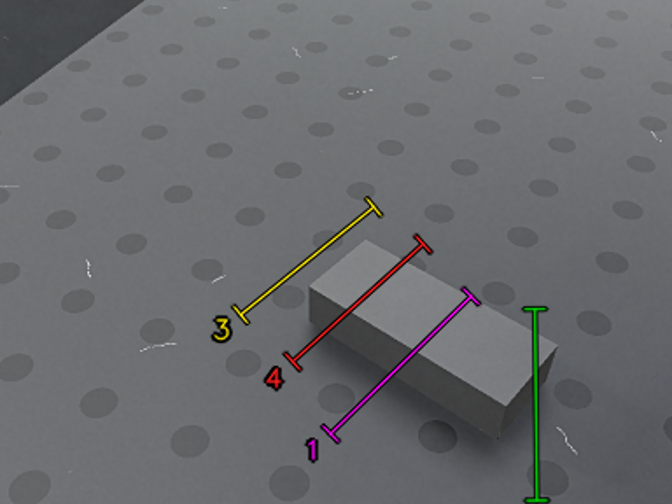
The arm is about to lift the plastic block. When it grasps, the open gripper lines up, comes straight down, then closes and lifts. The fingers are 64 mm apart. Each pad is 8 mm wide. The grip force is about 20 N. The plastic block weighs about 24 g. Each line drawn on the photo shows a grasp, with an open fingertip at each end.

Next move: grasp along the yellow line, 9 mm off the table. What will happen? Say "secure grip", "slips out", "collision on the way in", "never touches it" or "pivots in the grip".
never touches it
